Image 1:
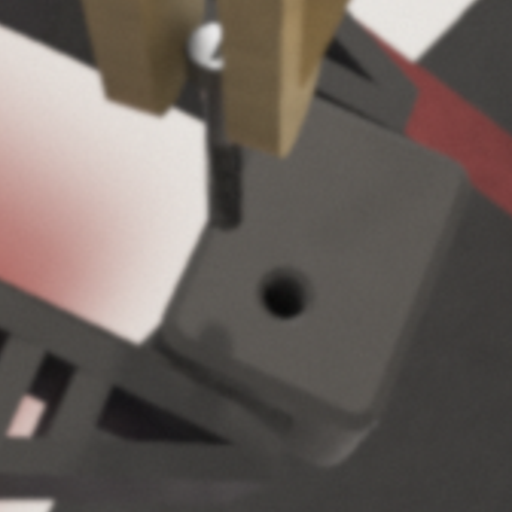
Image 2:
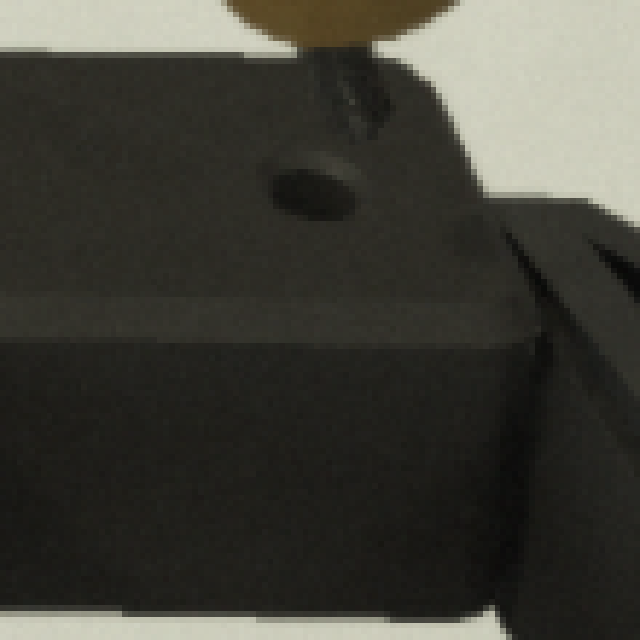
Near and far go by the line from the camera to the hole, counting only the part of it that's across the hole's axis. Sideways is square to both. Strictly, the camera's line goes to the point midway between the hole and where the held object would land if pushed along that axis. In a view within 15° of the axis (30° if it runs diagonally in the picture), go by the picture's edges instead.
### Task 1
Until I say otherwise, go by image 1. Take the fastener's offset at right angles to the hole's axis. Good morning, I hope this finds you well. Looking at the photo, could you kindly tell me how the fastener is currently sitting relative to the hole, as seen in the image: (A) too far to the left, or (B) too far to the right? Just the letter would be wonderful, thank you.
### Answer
A
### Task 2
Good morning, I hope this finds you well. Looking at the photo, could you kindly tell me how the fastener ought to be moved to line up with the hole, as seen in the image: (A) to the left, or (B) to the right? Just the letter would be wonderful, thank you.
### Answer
B
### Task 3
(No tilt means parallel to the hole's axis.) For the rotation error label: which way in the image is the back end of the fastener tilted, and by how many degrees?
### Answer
Left, 16.4°
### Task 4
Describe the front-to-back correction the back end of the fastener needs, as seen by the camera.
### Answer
Leaning toward the camera
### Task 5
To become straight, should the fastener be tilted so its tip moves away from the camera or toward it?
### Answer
It should be tilted so its tip moves away from the camera.
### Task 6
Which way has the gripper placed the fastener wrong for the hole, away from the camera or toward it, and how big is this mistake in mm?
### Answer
Away from the camera, 1 mm.
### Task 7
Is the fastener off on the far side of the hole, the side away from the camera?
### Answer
Yes
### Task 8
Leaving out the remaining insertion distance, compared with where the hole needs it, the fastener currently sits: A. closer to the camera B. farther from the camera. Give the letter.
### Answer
B
